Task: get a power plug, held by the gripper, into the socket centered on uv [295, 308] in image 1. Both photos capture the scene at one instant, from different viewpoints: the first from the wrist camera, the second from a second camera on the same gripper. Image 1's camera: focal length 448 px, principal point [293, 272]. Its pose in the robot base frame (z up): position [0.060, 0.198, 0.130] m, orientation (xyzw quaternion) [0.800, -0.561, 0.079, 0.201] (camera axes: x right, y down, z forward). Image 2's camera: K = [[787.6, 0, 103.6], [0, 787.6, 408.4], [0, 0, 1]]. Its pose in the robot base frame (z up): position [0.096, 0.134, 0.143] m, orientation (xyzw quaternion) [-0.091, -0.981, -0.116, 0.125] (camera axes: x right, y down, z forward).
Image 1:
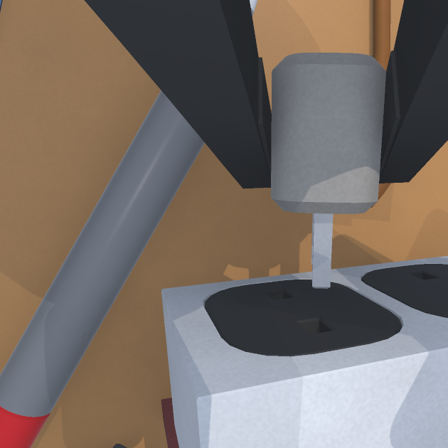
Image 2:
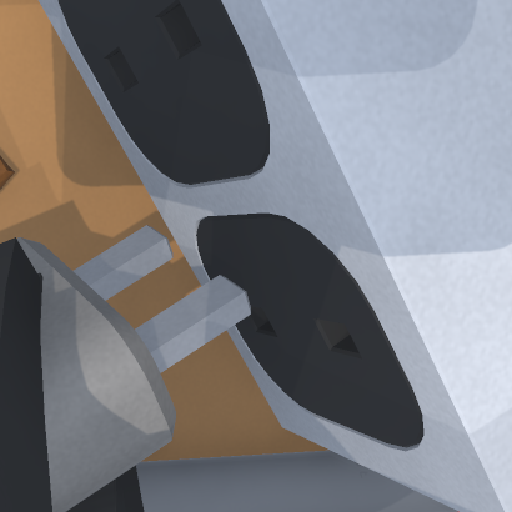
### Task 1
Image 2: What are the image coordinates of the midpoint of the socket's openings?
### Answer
[294, 328]
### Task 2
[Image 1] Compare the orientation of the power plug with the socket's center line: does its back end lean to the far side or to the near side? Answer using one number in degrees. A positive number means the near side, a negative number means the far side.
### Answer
-1
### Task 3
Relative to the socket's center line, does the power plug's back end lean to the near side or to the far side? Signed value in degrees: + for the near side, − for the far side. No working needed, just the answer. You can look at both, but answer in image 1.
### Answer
-1
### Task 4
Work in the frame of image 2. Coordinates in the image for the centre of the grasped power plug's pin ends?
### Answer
[197, 264]
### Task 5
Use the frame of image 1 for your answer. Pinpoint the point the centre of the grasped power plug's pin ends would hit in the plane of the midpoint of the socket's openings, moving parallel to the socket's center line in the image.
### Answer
[319, 284]
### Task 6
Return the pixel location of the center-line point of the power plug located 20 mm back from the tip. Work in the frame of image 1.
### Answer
[322, 193]
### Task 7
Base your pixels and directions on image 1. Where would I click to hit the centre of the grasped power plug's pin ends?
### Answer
[319, 273]
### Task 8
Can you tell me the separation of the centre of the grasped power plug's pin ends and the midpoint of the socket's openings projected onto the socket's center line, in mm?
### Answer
3.0
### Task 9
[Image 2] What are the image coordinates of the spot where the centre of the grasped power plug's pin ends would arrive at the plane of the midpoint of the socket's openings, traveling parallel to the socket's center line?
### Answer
[213, 253]
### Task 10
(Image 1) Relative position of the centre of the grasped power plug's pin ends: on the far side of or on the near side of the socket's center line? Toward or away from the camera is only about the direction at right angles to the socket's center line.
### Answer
Far side
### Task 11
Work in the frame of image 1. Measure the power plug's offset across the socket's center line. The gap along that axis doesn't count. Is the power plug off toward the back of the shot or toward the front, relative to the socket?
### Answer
Toward the back
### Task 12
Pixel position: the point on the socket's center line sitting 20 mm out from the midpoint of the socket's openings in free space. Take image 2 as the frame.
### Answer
[180, 410]
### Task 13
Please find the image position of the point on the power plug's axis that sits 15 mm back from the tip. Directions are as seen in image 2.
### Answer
[115, 316]
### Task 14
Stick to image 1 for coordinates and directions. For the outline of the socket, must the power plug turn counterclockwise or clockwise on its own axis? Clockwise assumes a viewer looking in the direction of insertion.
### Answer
Counterclockwise
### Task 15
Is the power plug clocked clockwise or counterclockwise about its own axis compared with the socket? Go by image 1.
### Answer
Clockwise
